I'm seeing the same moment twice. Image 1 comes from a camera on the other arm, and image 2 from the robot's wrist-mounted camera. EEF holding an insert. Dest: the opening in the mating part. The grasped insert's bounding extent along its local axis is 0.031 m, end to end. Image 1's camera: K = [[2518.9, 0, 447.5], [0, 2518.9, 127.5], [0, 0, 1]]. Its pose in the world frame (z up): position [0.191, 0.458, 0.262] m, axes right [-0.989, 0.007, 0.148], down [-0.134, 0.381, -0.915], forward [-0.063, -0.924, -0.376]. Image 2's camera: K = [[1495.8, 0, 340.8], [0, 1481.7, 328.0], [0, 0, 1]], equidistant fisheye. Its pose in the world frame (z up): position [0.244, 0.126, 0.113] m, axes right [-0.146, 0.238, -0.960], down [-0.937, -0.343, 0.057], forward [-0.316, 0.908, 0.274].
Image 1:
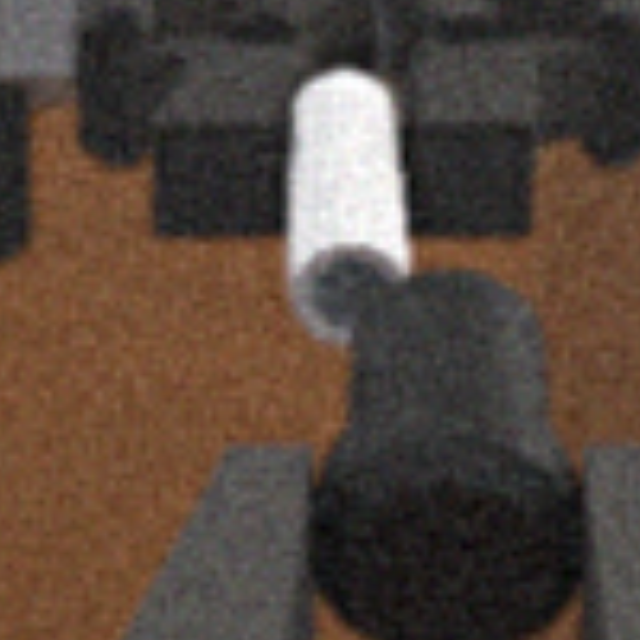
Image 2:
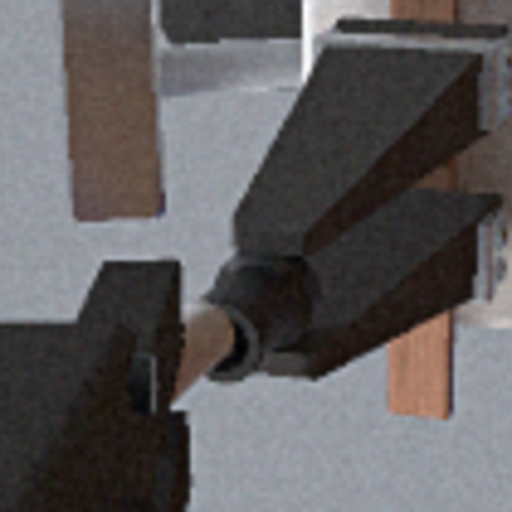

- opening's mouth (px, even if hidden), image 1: [447, 351]
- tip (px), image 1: [350, 294]
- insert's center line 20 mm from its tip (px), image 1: [345, 174]
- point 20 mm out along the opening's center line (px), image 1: [447, 212]
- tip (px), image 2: [203, 332]
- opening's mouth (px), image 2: [219, 342]
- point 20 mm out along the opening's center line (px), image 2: [164, 397]
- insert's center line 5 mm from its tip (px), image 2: [189, 344]
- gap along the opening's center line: 13.5 mm
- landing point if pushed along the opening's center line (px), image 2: [239, 298]
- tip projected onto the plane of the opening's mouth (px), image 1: [343, 393]
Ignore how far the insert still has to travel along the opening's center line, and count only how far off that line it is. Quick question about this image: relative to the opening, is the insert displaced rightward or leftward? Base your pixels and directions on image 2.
It's displaced rightward.
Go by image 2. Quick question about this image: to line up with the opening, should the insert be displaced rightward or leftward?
It should be displaced leftward.
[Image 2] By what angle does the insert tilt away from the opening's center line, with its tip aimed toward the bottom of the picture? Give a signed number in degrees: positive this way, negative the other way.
3.2
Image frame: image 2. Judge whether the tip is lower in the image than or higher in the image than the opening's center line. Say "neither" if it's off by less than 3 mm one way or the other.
higher
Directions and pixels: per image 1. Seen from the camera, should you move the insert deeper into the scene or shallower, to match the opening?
Shallower
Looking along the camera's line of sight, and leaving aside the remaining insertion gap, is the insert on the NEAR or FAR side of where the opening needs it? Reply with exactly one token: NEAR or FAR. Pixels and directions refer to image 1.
FAR
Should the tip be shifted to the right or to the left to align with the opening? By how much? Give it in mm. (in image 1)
right, 6.8 mm
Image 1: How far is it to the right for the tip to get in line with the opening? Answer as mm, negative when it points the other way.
6.8
